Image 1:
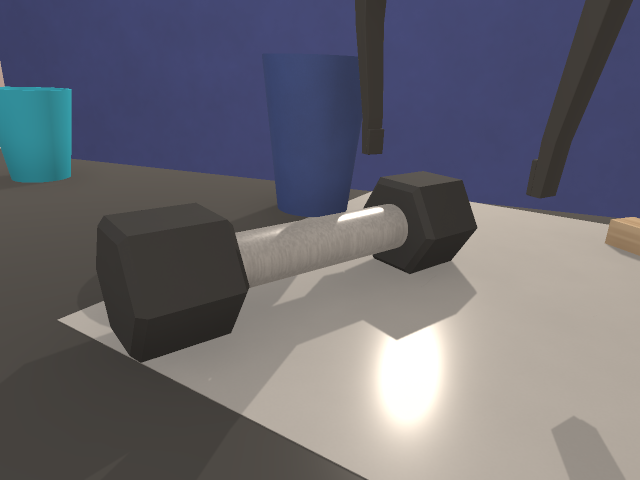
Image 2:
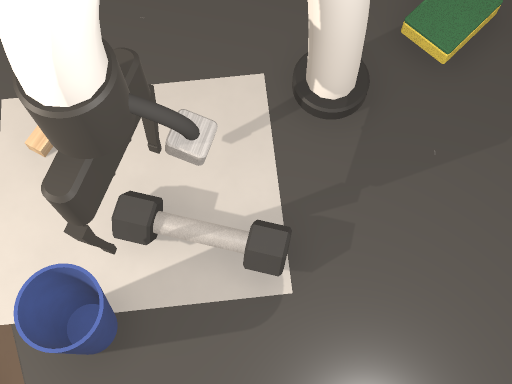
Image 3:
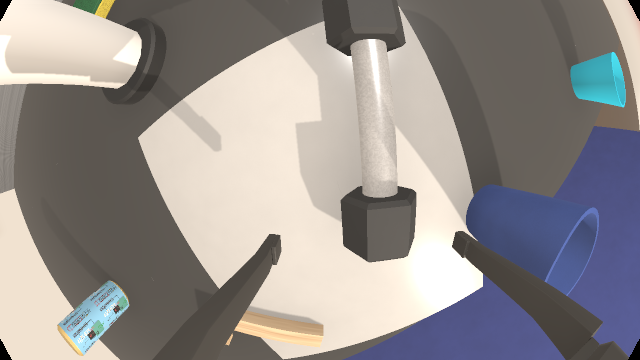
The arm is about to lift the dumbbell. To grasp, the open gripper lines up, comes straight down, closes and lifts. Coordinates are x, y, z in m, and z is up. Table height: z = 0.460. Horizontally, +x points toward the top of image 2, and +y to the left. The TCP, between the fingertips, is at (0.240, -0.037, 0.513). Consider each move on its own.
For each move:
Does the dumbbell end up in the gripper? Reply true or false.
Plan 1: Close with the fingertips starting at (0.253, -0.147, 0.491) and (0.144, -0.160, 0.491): false
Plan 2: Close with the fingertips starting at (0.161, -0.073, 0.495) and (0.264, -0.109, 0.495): false
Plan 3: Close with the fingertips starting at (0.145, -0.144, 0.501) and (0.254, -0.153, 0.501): false
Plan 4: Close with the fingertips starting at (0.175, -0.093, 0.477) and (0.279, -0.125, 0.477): true
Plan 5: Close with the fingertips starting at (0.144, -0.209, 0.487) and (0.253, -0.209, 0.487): false
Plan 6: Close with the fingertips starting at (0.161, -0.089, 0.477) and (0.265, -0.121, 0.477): true
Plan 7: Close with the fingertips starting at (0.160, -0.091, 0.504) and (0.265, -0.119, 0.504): false
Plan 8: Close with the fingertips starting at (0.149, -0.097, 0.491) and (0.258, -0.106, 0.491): false
